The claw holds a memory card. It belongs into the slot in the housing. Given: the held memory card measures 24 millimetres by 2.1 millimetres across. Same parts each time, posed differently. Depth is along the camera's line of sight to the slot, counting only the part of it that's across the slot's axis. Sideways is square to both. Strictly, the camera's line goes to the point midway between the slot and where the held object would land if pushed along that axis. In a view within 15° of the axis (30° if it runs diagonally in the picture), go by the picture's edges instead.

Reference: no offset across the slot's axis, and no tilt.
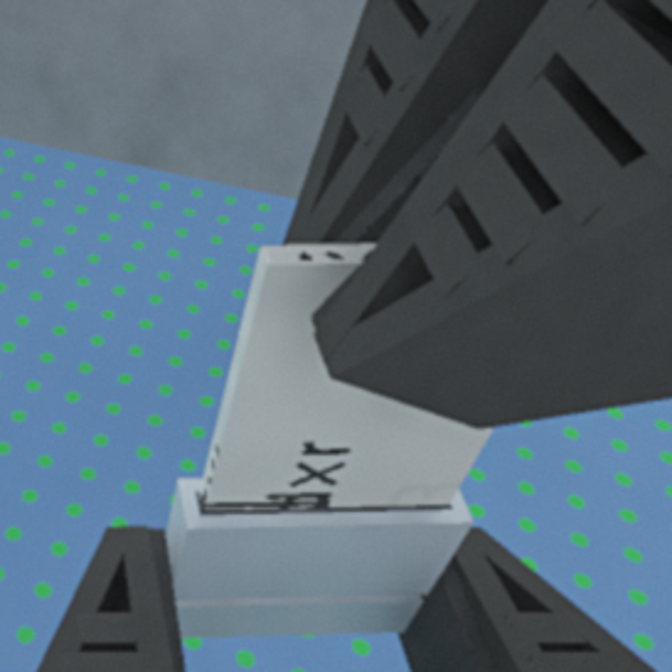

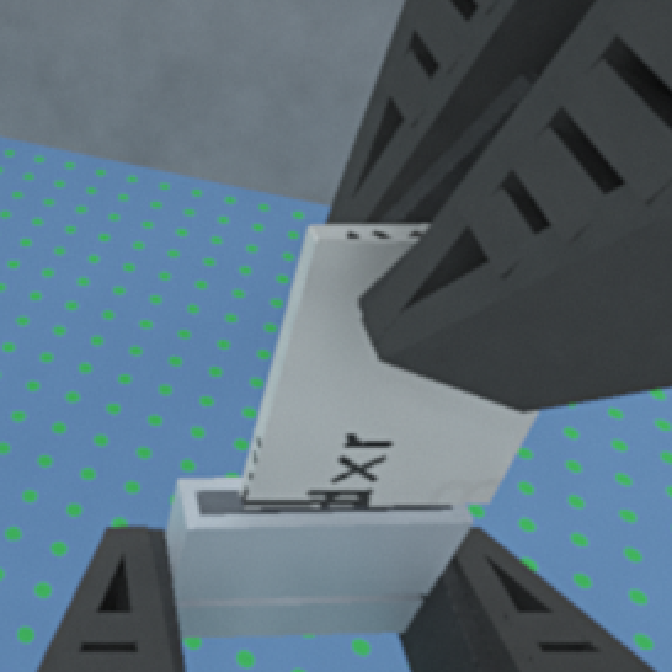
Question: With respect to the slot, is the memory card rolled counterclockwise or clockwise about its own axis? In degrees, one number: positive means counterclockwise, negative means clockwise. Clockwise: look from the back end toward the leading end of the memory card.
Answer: 0

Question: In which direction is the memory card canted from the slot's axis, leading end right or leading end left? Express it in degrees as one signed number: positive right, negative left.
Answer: 2

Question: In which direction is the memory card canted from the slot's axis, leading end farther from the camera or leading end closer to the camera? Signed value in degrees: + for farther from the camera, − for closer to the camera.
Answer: -4

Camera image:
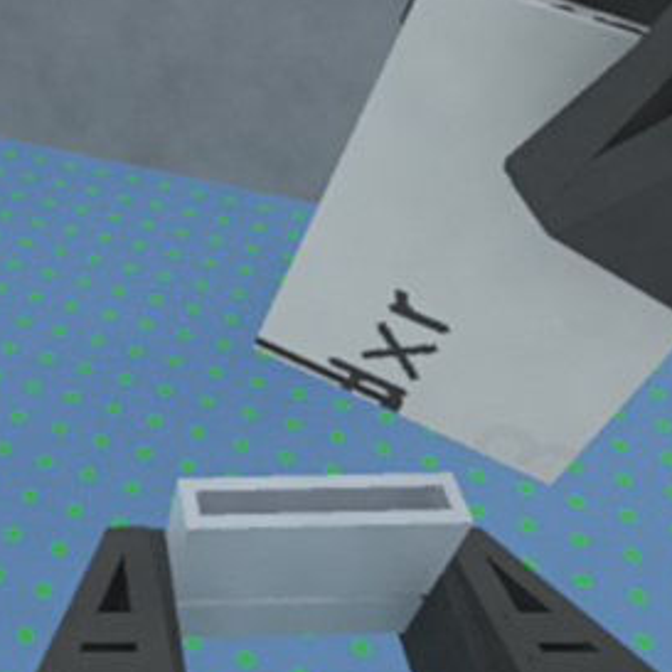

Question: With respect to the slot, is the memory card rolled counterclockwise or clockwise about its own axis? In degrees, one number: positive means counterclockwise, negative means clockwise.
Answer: -30

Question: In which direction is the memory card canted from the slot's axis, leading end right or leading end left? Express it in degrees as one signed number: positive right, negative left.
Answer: -7

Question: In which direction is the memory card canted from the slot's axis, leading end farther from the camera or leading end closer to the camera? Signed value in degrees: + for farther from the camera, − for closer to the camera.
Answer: -7

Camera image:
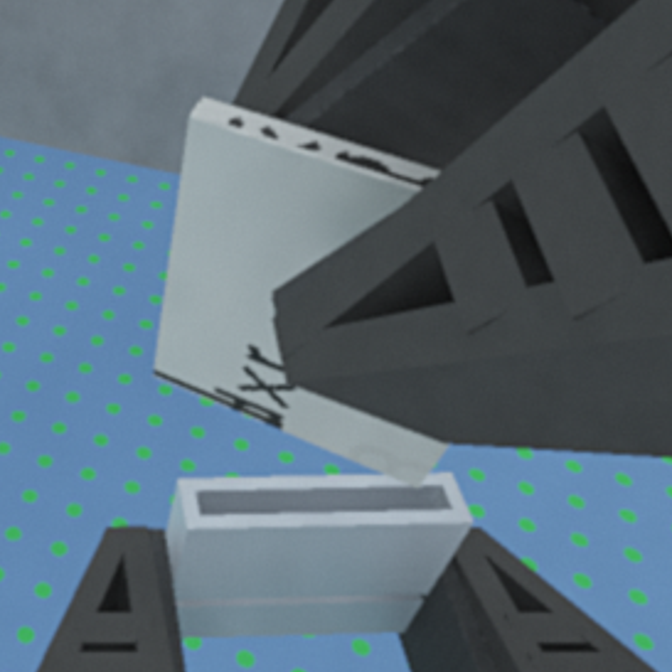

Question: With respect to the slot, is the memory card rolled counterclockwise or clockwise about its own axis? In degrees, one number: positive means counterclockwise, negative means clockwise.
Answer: -31

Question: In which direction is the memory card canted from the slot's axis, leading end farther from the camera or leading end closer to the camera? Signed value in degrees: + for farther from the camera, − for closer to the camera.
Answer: 10

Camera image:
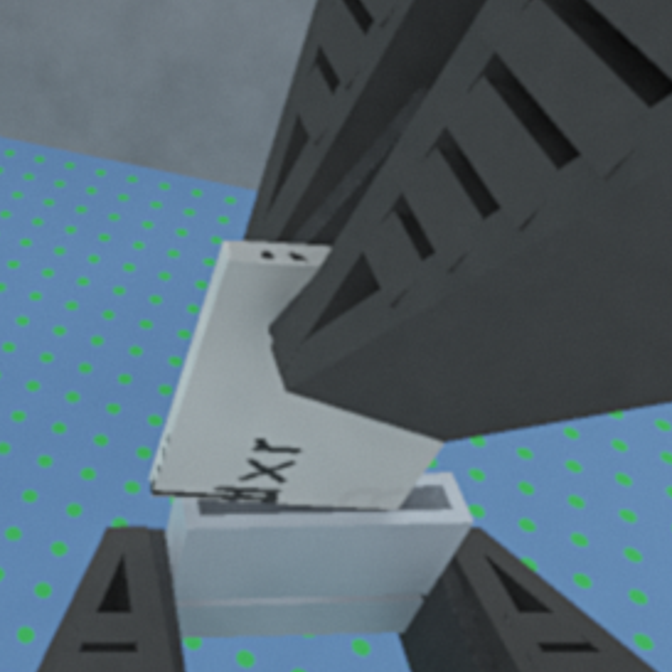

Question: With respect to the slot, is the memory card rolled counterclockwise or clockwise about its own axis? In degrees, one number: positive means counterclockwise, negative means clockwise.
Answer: -3

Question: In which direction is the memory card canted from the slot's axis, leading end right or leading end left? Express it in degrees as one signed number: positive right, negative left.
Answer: -4

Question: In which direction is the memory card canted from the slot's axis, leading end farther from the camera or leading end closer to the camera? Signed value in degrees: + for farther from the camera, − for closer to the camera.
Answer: 1

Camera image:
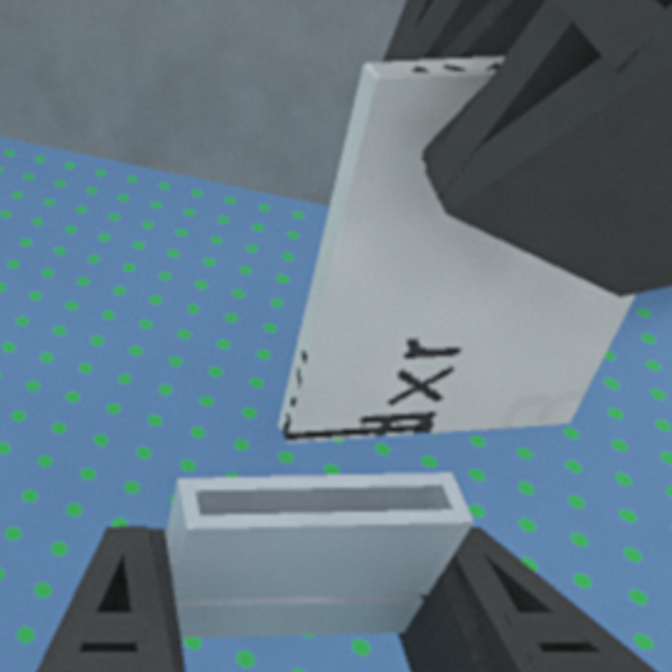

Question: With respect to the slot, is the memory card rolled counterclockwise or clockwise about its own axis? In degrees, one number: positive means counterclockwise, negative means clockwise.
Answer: 3

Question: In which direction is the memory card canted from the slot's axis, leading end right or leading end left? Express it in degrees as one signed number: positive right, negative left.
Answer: 4

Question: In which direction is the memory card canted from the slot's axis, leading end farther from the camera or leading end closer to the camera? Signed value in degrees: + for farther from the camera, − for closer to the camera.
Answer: -4

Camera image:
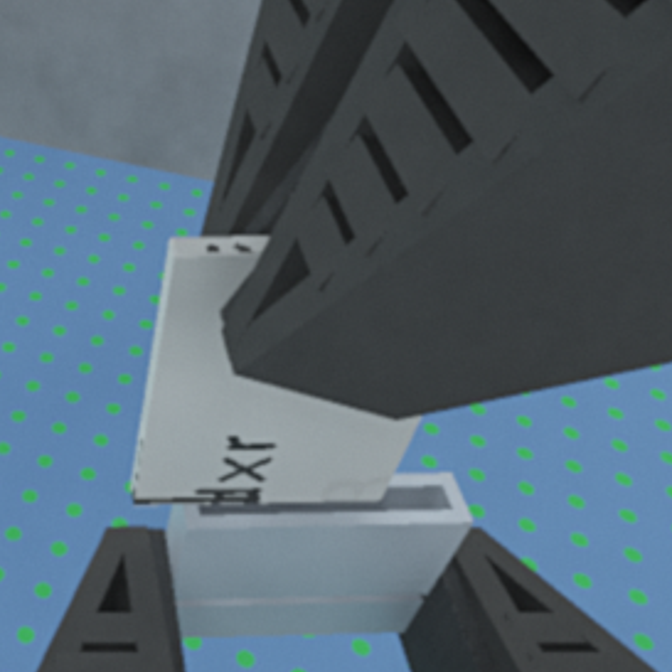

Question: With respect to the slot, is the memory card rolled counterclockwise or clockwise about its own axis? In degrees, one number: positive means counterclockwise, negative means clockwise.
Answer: 0

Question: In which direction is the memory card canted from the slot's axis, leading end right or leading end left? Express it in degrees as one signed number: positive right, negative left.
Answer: 0

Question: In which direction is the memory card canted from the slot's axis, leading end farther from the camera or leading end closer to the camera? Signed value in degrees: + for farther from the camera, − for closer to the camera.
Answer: 0

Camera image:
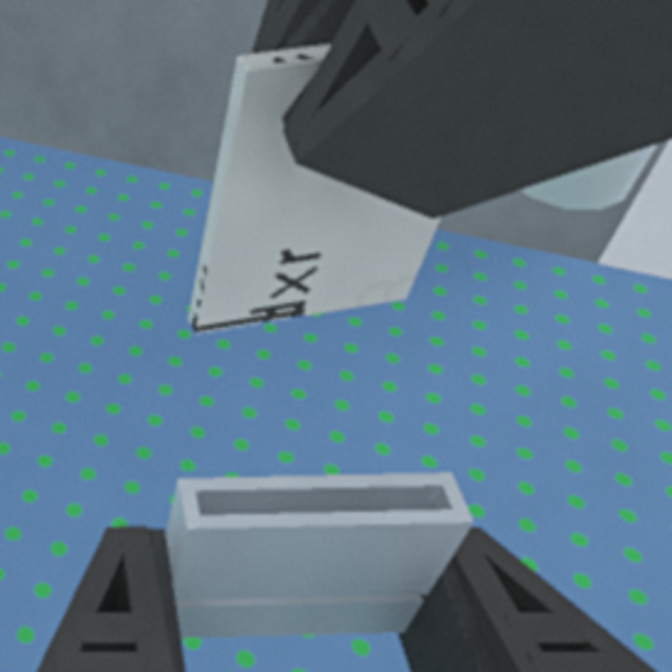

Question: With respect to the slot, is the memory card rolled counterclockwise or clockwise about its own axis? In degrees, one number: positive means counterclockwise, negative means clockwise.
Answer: 10

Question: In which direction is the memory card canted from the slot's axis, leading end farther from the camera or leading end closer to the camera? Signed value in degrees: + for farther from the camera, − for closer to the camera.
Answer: 3
